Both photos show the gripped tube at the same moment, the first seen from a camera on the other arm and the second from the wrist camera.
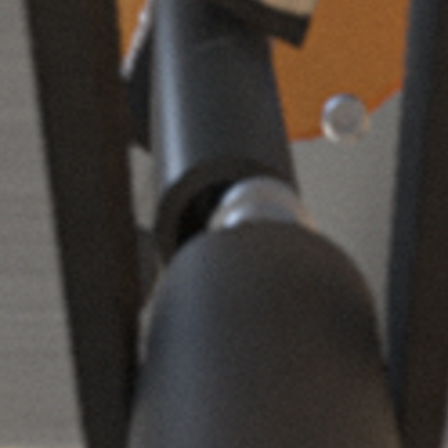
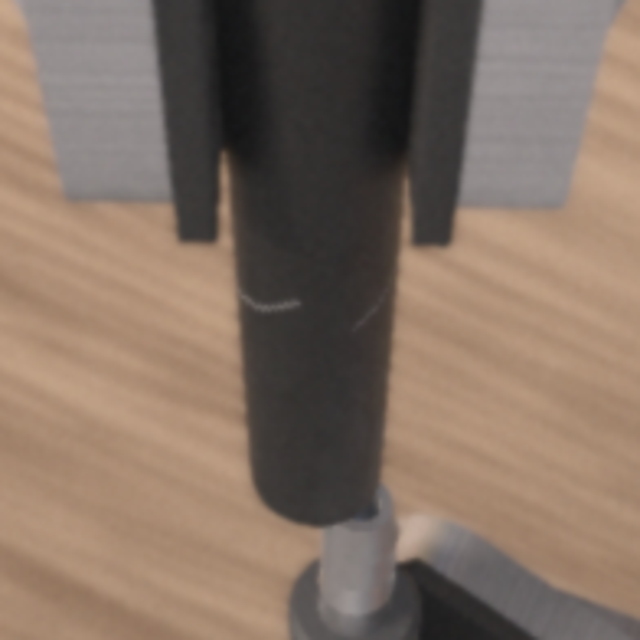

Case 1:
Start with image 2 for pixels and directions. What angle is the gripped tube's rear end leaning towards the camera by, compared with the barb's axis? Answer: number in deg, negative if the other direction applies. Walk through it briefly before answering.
If it were straight, the gripped tube would be seen about 28° from end-on
It's seen about 25° from end-on
Its rear end leans 28 - 25 = 3° towards the camera, so its leading end points away from the camera
Answer: 3

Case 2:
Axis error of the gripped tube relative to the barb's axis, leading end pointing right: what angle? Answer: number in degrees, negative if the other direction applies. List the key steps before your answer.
Leading end at [315, 468]
30 mm back along its center line: [316, 187]
If it were straight, that would be at [319, 162]
The difference has a component of 1.4 px left
At about 21.78 px/mm, that's 1.4 / 21.78 = 0.1 mm
Its rear end leans asin(0.1 / 30) = 0° that way
Answer: 0

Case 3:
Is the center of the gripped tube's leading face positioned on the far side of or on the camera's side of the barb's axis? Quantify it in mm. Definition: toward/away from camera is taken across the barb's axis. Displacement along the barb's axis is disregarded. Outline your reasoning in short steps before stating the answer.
Image 2: leading end at [315, 468], barb at [361, 503]
Image 1: leading end at [229, 237], barb at [263, 222]
Let g be the gap along the axis, d the offset away from image 2's camera, and s the offset to the right in image 2
s ≈ -2.9 mm
In image 2 it looks 1.9 mm out along the axis: 0.45 g + 0.89 d + 0.02 s = 1.9
In image 1 it looks -1.8 mm across the axis (right is positive): 0.93 d + 0.37 s = -1.8
Solving: g = 5.9 mm, d = -0.8 mm
Answer: 0.8 mm to the camera's side

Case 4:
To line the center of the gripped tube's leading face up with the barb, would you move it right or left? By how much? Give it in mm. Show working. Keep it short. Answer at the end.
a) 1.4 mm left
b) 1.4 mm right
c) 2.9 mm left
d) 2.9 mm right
Leading end at [315, 468], barb at [361, 503]
Gap along the axis ≈ 6.0 mm
Pushed straight on, it lands at [315, 512]
Its miss has a component of 45.6 px left
Scale that way ≈ 15.51 px/mm
Offset = 45.6 / 15.51 = 2.9 mm
Answer: d
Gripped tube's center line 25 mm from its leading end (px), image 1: [217, 114]
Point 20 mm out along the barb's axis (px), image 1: [263, 122]
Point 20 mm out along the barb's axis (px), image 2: [371, 336]
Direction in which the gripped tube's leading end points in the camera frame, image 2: [-0.01, 0.35, 0.94]
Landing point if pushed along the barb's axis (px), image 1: [227, 272]

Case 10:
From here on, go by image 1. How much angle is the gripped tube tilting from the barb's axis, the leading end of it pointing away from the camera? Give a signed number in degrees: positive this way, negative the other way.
1

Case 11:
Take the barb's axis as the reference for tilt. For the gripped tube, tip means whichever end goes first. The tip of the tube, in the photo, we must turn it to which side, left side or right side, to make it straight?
left

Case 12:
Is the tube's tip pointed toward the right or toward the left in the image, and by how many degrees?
Toward the right, 2°
